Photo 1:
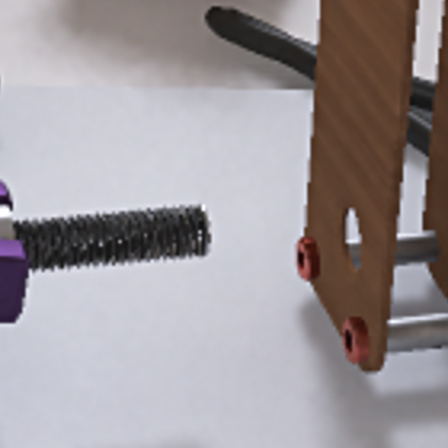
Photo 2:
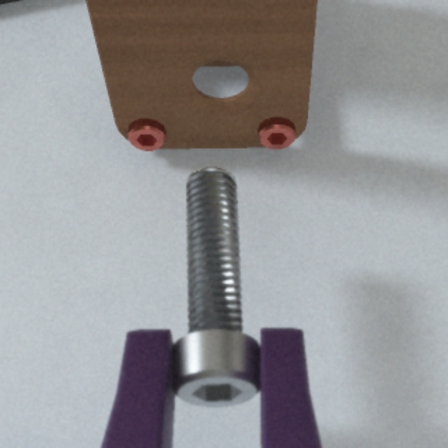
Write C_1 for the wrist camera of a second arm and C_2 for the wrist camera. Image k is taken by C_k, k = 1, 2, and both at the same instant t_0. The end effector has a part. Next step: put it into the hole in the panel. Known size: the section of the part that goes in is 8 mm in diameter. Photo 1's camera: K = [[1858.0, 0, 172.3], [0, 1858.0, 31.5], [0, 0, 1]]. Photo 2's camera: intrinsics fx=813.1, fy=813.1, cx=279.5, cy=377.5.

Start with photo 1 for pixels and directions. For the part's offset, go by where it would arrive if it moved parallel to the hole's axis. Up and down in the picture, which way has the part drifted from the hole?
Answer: Up
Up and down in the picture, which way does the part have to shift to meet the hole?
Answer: Down
